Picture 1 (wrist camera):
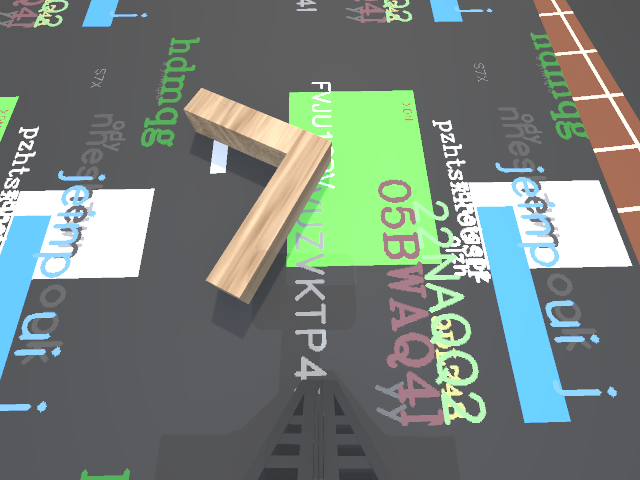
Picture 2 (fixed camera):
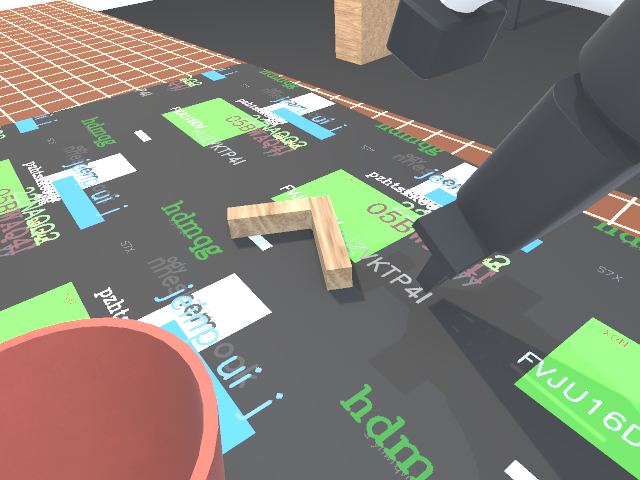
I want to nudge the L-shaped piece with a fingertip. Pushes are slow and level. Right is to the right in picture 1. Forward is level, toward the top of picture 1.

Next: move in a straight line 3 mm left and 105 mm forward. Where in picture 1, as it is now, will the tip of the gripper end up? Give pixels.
[313, 135]

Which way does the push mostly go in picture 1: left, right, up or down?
up

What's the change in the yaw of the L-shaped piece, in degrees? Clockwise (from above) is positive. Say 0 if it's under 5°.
-13

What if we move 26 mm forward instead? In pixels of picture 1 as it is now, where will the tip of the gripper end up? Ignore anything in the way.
[319, 313]
